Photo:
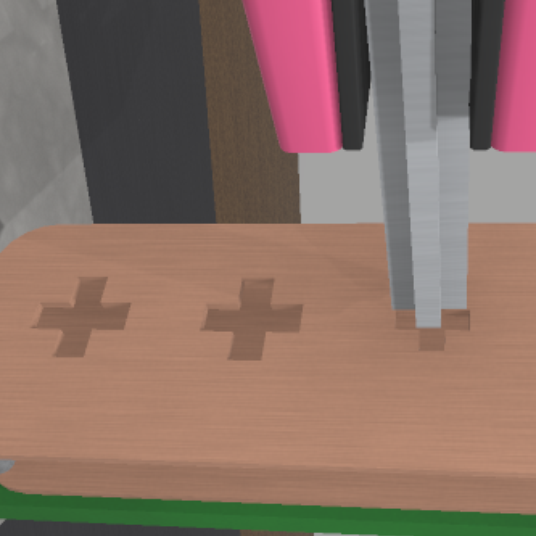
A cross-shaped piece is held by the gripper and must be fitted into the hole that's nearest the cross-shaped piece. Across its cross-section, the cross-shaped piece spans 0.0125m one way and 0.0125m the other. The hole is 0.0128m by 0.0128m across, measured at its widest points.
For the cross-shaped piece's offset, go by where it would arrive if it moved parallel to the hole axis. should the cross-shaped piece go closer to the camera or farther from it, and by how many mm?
closer to the camera, 1.6 mm

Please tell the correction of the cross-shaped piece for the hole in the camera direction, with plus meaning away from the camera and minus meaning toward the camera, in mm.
-1.6 mm

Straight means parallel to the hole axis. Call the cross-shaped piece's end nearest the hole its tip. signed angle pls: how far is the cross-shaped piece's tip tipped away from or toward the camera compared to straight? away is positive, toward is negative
-10°

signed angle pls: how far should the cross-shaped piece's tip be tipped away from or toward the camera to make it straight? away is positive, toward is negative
+10°

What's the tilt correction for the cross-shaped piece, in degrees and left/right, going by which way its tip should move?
2° left
